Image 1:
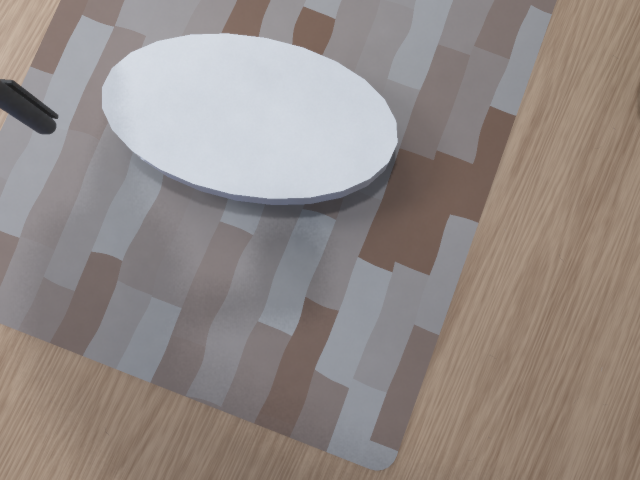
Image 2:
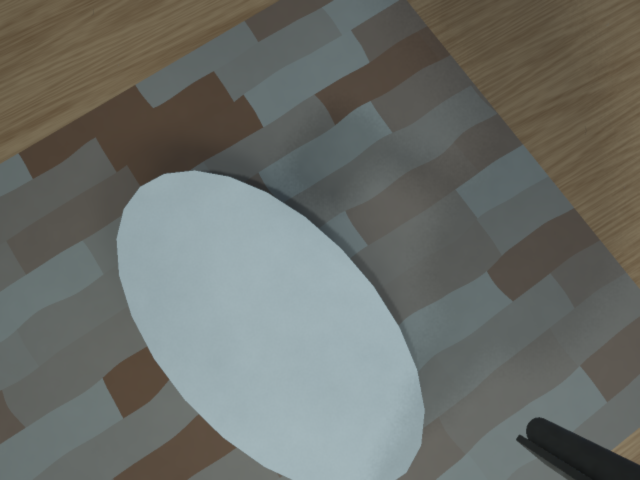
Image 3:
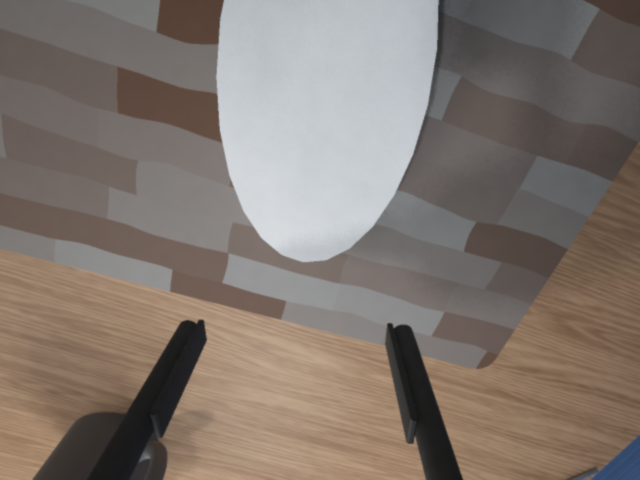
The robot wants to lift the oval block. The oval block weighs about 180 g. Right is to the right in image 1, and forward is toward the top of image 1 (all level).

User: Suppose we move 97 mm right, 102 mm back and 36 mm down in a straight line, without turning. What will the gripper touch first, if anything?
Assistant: Nothing
